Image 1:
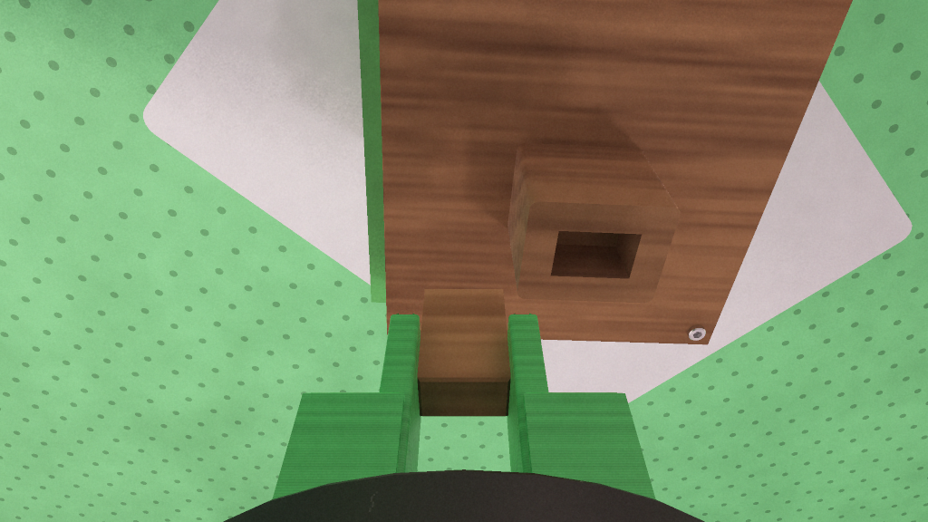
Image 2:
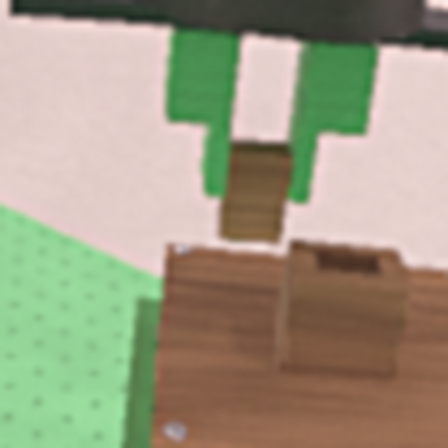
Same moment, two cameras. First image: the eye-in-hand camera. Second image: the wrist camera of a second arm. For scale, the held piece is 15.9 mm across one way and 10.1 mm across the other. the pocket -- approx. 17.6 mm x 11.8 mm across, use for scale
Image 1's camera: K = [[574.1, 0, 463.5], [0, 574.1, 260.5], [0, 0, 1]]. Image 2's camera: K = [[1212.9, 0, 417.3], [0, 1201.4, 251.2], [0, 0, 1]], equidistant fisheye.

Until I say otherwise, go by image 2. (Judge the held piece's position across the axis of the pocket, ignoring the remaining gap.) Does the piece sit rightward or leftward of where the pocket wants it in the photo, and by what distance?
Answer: Leftward, 27 mm
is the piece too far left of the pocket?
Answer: yes
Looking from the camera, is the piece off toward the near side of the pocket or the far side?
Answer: Near side
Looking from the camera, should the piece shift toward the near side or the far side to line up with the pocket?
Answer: Far side
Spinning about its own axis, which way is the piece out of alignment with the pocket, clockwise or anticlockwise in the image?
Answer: It's out anticlockwise.
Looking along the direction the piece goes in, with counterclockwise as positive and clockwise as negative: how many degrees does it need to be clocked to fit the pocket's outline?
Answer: -3°
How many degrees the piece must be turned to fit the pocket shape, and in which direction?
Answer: 3° clockwise
